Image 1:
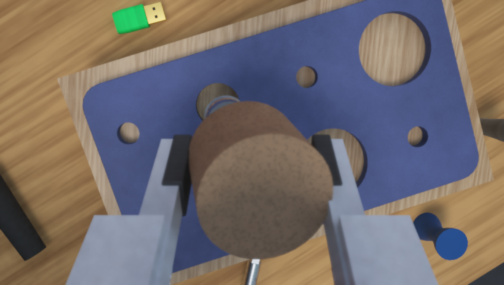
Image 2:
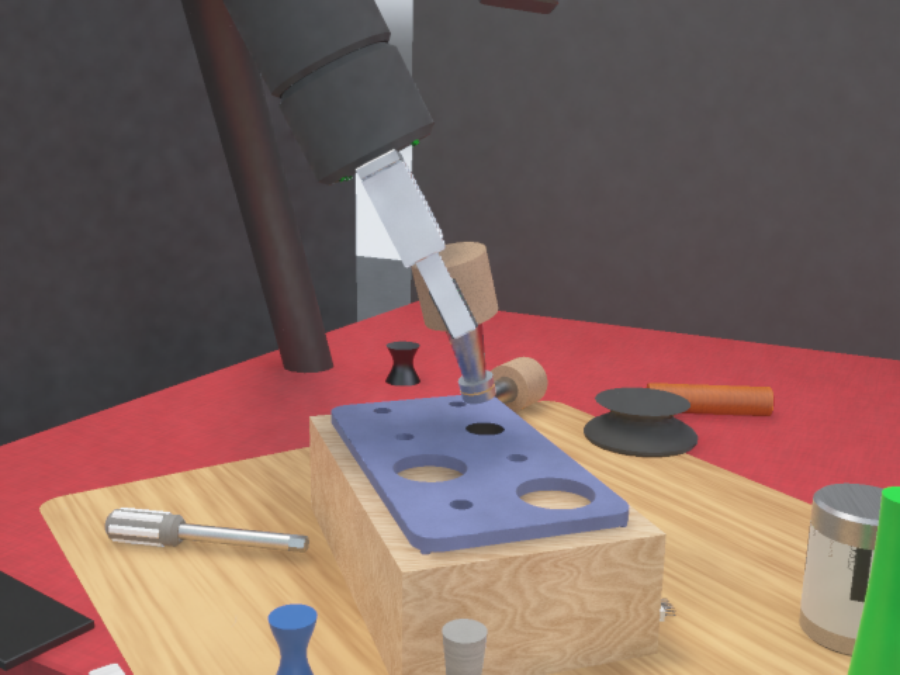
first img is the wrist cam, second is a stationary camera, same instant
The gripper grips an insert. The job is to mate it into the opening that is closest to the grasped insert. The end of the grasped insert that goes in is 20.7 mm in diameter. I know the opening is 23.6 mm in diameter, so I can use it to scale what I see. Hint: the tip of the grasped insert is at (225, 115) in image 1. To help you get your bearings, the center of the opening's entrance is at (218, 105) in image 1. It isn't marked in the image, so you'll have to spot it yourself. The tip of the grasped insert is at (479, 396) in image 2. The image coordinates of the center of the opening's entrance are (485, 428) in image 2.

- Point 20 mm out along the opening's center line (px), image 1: (217, 106)
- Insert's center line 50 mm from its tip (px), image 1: (243, 153)
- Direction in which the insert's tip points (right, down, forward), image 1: [-0.20, -0.35, 0.92]
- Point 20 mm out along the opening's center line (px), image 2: (485, 397)
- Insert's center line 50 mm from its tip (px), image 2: (462, 319)
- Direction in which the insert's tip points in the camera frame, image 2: [0.21, 0.91, 0.37]
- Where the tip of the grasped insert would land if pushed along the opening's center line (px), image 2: (478, 430)
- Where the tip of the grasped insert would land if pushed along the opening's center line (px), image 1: (225, 112)
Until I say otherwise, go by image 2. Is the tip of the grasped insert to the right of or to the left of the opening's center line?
Left
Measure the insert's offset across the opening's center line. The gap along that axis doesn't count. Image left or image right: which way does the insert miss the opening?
Image left
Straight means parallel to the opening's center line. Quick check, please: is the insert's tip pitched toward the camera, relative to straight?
No
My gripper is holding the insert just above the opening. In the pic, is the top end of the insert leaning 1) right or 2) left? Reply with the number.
2
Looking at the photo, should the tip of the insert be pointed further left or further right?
It should be pointed further left.
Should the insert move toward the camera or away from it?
away
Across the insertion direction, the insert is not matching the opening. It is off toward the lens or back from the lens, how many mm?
Toward the lens, 4.0 mm.
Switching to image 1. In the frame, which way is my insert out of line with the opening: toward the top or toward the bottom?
bottom
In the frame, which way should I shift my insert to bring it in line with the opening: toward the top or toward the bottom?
top
